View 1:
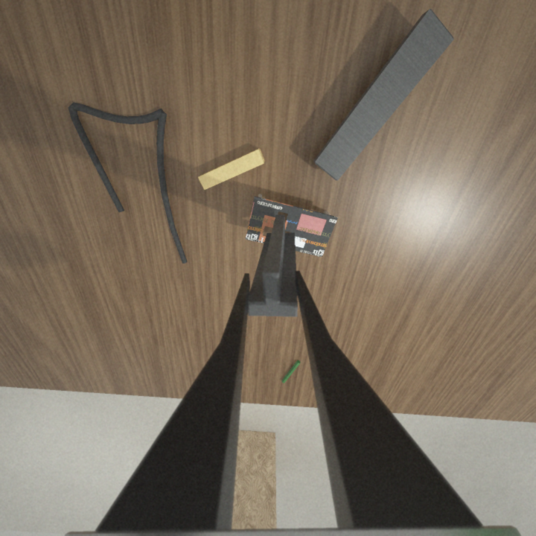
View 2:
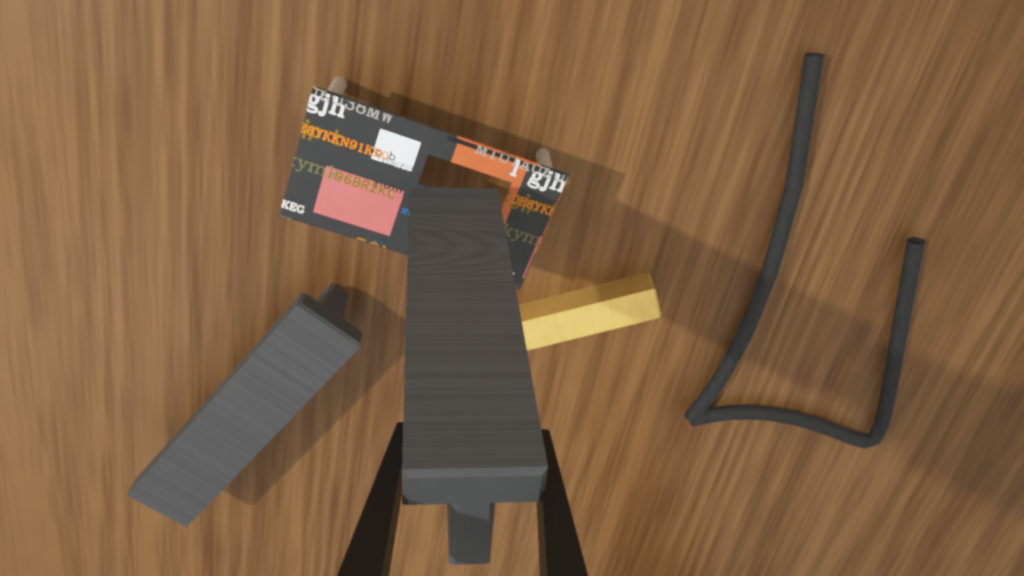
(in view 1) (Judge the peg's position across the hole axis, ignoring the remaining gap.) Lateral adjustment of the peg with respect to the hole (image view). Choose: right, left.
Left

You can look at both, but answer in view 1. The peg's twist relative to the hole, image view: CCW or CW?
CCW

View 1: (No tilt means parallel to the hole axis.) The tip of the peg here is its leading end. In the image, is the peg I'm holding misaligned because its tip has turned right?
Yes

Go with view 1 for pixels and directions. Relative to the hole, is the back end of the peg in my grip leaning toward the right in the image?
No

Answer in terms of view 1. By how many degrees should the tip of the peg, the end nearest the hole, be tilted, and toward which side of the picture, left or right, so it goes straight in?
3.7° to the left

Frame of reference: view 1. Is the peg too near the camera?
Yes

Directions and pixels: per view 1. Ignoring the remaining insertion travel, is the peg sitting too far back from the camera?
No.

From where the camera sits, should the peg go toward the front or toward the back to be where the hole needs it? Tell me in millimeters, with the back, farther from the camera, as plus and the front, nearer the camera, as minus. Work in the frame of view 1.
+1.5 mm

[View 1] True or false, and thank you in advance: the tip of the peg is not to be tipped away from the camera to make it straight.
True

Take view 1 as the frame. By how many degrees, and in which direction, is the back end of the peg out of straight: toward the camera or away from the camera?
3.8°, toward the camera

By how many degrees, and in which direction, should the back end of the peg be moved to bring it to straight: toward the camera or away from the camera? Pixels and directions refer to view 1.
3.8°, away from the camera
